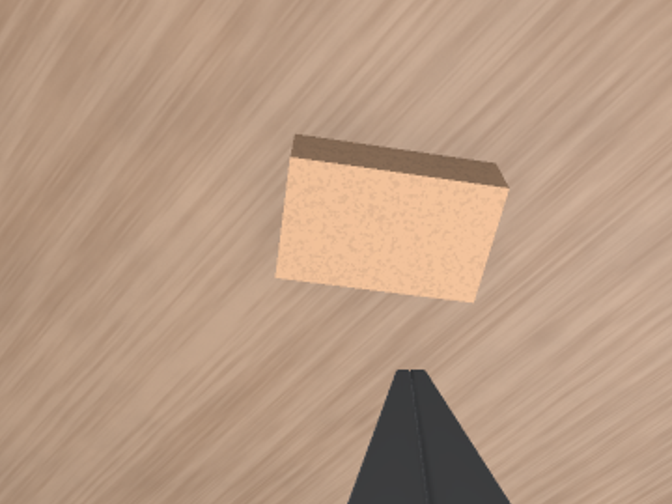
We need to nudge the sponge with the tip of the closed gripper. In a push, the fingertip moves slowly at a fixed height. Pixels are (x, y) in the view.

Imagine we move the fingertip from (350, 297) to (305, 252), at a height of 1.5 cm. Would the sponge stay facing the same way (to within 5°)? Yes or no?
No
